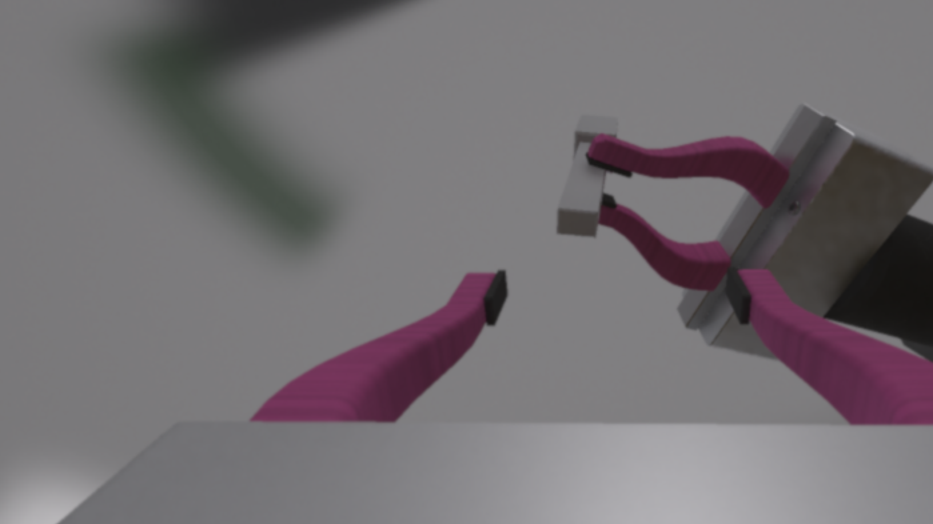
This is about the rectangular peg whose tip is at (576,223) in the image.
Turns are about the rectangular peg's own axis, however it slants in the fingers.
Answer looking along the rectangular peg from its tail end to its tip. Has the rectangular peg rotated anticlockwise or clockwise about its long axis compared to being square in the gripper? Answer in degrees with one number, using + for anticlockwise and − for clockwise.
-19
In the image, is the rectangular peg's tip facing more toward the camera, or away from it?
toward
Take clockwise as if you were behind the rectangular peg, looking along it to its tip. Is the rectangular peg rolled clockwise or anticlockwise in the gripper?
clockwise
